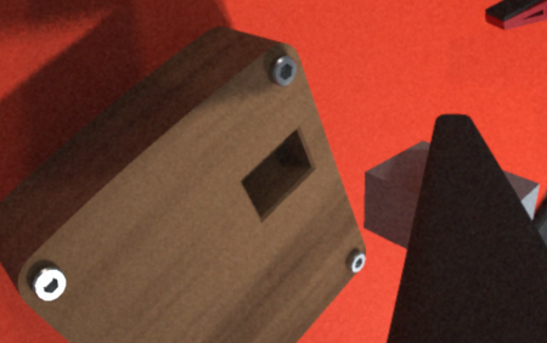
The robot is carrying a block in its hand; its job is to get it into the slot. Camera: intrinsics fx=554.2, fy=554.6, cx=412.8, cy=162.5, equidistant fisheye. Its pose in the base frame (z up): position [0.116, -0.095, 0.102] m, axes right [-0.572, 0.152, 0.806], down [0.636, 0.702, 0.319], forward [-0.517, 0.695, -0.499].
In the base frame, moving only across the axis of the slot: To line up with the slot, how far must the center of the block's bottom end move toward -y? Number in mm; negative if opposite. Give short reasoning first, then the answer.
Move toward the bottom of the picture ≈ 7.9 mm, along [0.86, 0.51, 0.00]
Move away from the viewer ≈ 4.0 mm, along [-0.51, 0.86, 0.00]
y: 7.9 × 0.51 + 4.0 × 0.86 = 7.5 mm
=> -7.5
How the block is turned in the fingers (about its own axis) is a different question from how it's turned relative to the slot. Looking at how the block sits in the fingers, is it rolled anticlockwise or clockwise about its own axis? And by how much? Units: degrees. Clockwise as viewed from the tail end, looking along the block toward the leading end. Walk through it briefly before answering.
Across its leading end, its midline runs from x=392, y=209 to x=395, y=154
Square in the fingers, that would run from x=394, y=207 to x=393, y=156
So it's rolled about 6° clockwise
=> Clockwise, 6°
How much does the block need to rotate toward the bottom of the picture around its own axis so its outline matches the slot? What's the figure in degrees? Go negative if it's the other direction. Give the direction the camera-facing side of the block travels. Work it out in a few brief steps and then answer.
Across its leading end, its midline runs from x=392, y=209 to x=395, y=154
Matched to the slot, that would run from x=399, y=203 to x=388, y=160
So it's rolled about 21° toward the top of the picture
=> 21
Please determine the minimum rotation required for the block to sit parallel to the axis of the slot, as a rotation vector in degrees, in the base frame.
[0, 0, 0]
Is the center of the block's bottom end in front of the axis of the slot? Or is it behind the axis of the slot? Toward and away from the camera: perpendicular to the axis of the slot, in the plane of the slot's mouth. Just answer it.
In front
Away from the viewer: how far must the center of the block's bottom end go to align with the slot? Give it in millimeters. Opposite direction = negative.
4.0
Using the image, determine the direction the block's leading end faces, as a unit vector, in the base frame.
[0.00, 0.00, -1.00]
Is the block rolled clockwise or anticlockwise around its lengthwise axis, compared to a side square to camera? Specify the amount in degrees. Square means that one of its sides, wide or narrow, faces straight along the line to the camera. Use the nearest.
Anticlockwise, 35°
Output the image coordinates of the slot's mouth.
x=280, y=174
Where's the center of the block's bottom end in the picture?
x=393, y=182
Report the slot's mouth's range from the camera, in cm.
12.0 cm
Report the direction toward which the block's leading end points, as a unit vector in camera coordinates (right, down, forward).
[-0.81, -0.32, 0.50]
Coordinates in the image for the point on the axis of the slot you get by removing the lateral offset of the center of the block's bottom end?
x=386, y=226
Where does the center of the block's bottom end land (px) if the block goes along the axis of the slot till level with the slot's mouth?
x=284, y=135
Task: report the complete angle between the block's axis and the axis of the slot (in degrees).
0°
